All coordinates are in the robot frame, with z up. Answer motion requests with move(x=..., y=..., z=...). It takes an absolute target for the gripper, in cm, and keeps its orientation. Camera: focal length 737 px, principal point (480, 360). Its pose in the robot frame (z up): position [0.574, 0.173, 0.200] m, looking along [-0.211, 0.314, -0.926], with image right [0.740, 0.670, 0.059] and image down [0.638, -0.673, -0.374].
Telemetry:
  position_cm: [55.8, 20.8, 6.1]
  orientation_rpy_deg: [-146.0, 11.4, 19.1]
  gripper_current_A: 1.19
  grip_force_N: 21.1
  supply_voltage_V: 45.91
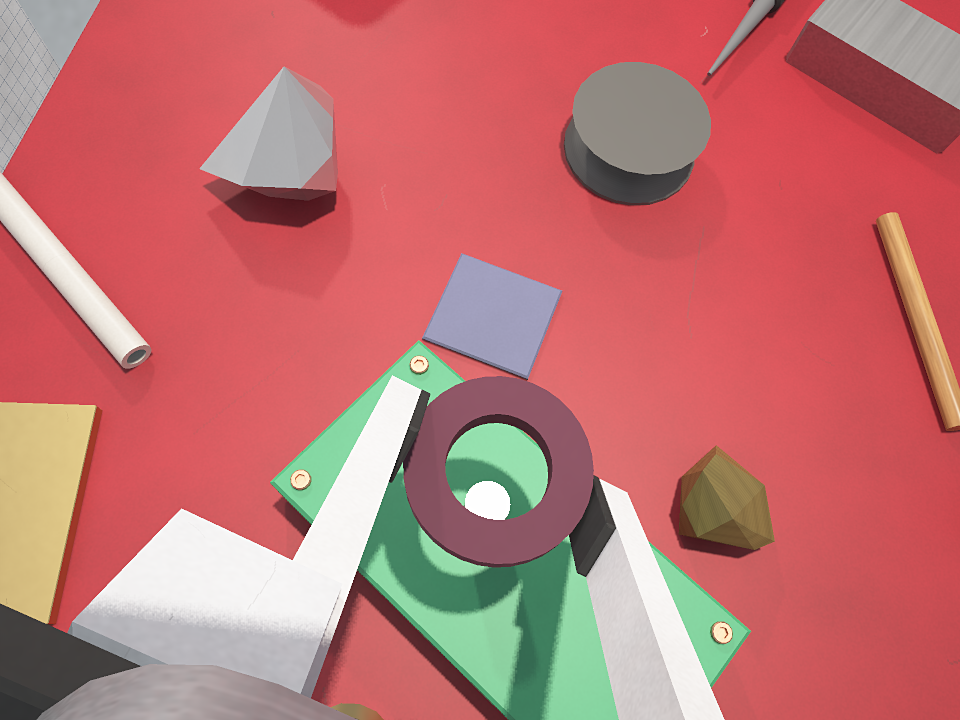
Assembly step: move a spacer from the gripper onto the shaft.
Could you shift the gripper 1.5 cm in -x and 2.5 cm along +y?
move(x=54.3, y=23.3, z=6.1)

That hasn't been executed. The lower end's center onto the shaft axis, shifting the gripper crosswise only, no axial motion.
move(x=55.9, y=20.7, z=6.1)
